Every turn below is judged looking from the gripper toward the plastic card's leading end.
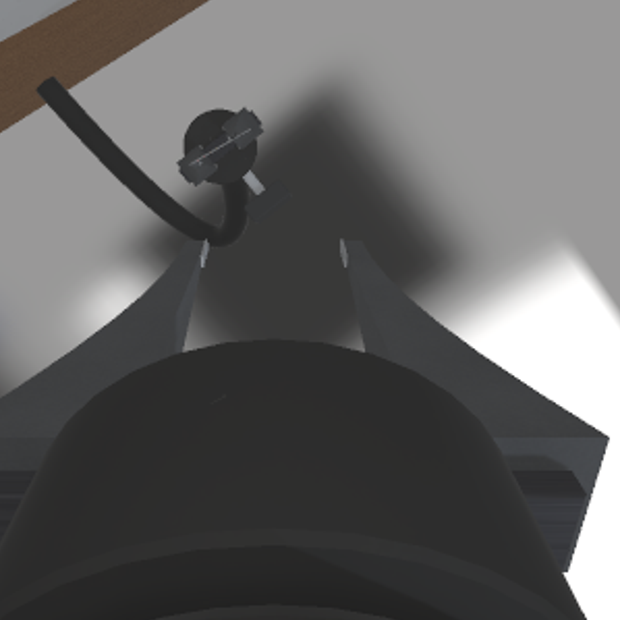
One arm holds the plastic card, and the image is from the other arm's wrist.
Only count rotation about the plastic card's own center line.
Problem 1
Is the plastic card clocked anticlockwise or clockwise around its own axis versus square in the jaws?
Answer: anticlockwise
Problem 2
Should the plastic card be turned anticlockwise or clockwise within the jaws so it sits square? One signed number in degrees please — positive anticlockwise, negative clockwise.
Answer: -9
